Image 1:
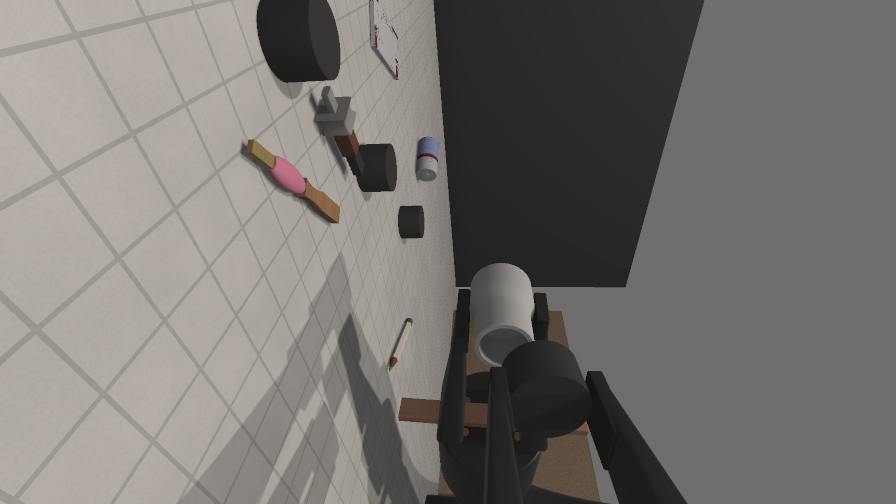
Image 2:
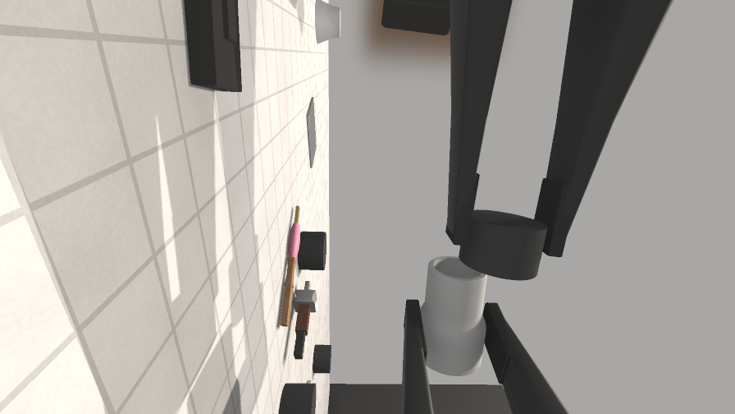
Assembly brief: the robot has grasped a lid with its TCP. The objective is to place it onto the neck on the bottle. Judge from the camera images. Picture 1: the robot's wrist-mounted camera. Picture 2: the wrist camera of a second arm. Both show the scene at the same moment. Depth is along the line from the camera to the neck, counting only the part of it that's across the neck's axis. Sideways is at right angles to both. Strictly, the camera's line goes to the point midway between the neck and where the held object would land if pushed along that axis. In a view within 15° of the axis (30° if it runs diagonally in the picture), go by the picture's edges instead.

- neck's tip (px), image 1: (504, 348)
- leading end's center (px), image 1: (538, 370)
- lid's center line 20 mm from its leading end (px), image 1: (548, 406)
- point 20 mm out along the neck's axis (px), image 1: (506, 383)
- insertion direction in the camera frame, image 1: [0.09, -0.47, 0.88]
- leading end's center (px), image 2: (496, 264)
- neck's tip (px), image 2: (457, 267)
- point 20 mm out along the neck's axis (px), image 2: (462, 226)
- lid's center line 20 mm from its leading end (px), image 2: (504, 220)
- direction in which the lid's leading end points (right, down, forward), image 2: [-0.11, 0.97, 0.20]
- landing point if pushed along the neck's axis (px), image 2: (494, 275)
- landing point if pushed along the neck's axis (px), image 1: (537, 361)
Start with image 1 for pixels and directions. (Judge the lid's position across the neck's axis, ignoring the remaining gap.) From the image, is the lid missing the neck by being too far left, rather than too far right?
No
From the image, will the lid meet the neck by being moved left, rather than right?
Yes
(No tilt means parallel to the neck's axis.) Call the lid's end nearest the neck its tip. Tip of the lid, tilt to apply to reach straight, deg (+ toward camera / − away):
2°
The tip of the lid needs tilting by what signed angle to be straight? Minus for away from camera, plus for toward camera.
+2°
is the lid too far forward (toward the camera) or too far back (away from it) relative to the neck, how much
too far back, 9 mm
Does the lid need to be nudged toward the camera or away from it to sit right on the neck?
Toward it
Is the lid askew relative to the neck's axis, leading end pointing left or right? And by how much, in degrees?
left, 4°
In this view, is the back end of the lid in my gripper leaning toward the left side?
No
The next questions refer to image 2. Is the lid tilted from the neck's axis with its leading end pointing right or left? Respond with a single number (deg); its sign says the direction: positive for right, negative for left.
-3
